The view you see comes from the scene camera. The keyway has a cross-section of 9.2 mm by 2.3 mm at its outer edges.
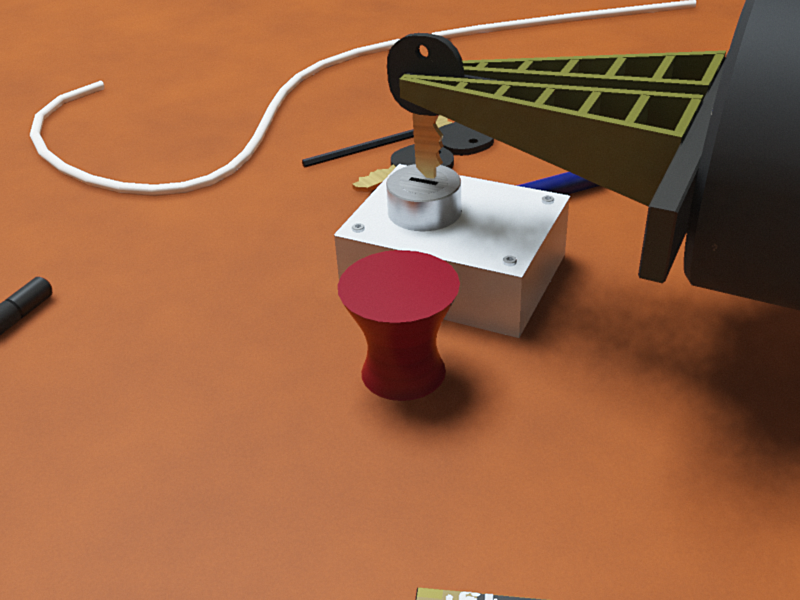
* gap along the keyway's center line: 1.3 mm
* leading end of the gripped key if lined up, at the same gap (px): [423, 177]
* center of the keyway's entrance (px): [423, 181]
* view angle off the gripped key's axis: 67 degrees
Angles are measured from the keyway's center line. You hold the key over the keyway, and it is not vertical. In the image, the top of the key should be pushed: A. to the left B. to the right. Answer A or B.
B
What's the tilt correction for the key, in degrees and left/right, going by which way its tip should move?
2° left
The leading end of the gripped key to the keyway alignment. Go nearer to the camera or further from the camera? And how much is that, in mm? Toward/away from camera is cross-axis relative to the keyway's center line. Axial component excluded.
0.3 mm nearer
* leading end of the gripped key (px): [431, 176]
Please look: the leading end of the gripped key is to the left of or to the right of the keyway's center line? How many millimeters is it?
2.4 mm right
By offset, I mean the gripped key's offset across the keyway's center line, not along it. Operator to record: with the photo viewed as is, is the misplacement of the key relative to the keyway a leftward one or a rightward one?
Rightward
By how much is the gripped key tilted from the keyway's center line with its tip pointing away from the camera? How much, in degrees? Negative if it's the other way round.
-6
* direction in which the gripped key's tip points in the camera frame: [0.07, 0.86, 0.51]
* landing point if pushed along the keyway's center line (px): [431, 180]
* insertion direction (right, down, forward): [0.05, 0.79, 0.61]
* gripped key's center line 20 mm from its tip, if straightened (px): [429, 116]
